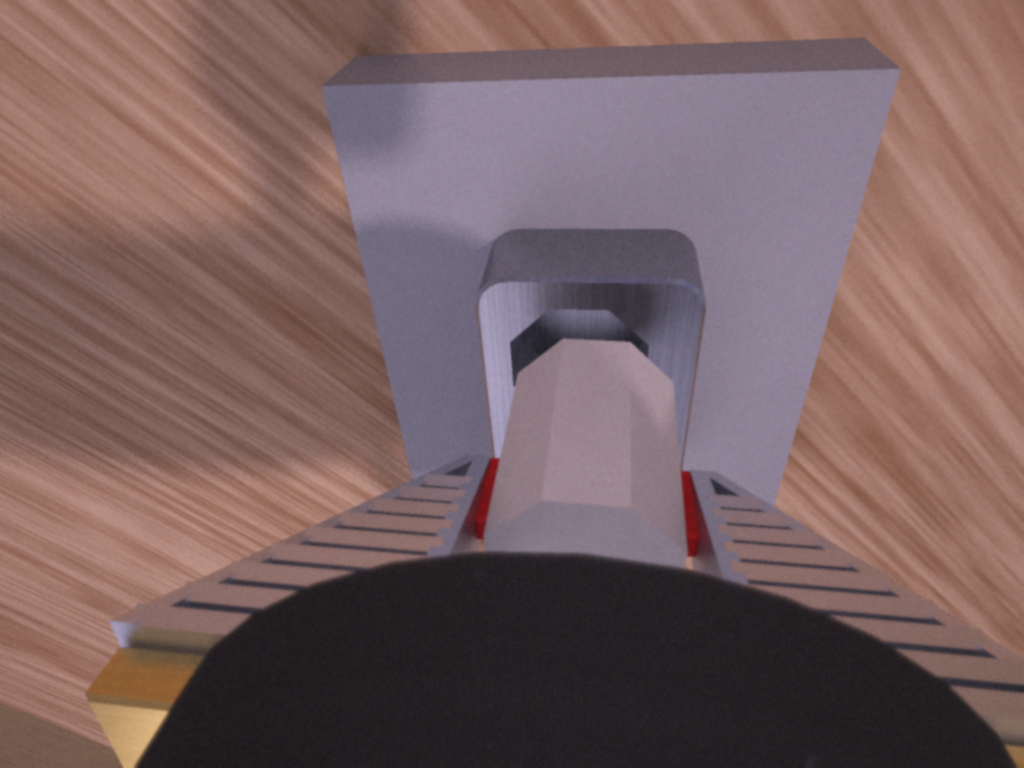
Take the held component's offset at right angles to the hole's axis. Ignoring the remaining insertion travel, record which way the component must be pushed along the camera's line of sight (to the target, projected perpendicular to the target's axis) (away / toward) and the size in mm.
Away, 4 mm
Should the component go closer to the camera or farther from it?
Farther
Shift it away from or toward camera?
Away
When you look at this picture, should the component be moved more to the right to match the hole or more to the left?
left
